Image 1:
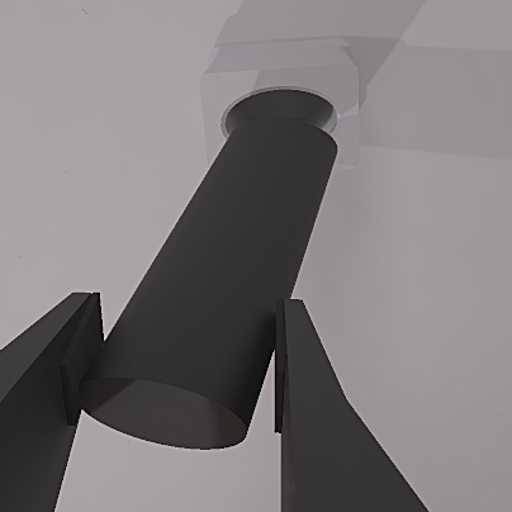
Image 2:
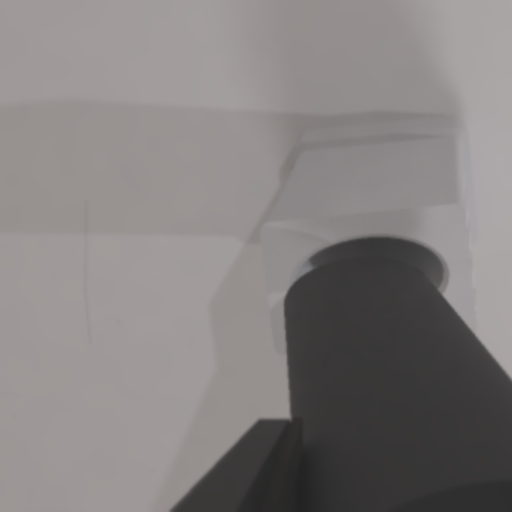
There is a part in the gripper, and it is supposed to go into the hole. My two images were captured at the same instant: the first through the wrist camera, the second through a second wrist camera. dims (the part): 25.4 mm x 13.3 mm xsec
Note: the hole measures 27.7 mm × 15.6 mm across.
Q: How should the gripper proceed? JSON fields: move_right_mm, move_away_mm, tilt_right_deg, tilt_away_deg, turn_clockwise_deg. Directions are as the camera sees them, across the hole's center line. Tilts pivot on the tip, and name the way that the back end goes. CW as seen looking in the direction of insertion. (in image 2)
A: {"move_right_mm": 1.1, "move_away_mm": 2.5, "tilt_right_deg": -9, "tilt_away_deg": 17, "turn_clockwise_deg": -6}
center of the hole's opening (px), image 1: [281, 122]
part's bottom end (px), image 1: [283, 144]
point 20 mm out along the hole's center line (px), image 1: [281, 142]
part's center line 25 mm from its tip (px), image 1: [256, 201]
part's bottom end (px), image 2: [359, 297]
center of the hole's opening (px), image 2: [369, 280]
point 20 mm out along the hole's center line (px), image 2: [357, 342]
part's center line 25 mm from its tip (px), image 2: [379, 343]
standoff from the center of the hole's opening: 11.1 mm
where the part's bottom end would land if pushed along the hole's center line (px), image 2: [366, 266]
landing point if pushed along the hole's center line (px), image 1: [283, 133]

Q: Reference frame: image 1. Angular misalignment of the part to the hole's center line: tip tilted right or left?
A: right

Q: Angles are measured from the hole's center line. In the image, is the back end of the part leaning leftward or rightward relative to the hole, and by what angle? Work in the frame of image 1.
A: Leftward, 12°
